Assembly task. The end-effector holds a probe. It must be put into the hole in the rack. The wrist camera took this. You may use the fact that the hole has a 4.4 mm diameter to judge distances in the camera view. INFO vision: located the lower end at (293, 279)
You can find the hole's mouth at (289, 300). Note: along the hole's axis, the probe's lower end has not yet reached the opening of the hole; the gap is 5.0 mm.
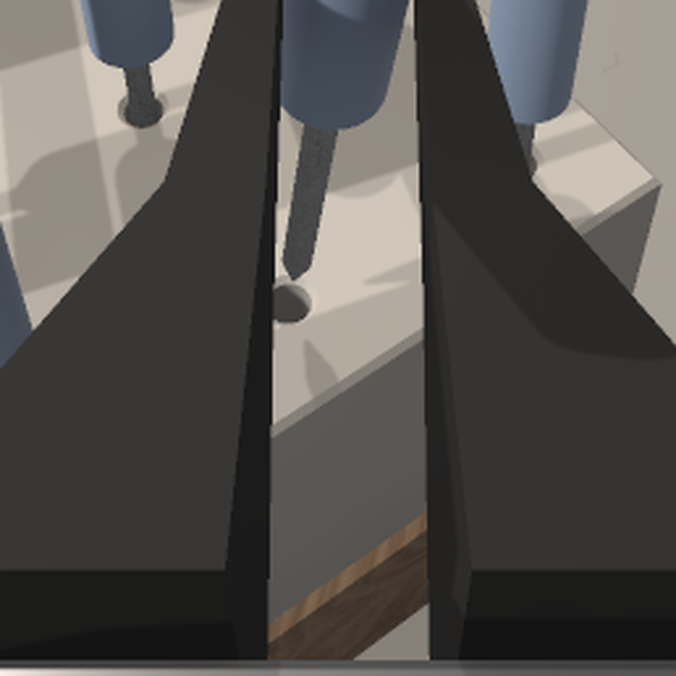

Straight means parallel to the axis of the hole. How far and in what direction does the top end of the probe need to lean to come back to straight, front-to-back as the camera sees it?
7° away from the camera
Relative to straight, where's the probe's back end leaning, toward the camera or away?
It's leaning toward the camera.
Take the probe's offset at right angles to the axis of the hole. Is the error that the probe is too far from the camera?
No
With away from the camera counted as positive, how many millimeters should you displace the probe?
0.8 mm
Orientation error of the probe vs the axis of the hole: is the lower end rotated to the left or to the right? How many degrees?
Left, 6°
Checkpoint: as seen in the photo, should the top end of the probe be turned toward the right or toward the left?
left
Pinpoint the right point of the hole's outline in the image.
(311, 298)
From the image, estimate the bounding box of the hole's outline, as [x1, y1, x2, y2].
[266, 280, 311, 320]
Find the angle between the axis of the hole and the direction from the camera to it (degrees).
31°
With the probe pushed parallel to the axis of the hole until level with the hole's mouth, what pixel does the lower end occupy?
(295, 306)
